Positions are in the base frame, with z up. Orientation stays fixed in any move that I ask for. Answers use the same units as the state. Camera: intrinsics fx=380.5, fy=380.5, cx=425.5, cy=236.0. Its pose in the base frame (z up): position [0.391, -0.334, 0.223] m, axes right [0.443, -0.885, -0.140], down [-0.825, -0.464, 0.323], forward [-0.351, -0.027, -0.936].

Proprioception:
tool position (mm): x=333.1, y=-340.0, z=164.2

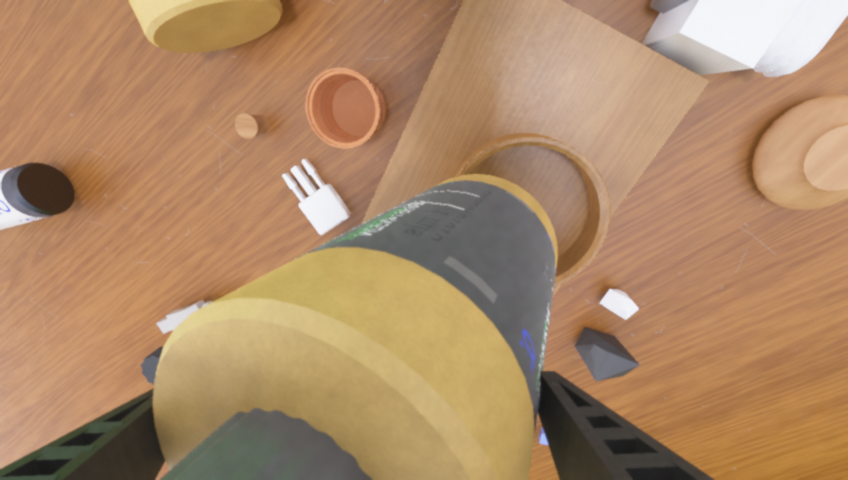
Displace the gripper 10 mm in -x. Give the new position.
x=323.1, y=-340.0, z=164.2

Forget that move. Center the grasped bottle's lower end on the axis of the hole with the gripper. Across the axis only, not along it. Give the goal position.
x=347.0, y=-356.7, z=164.2
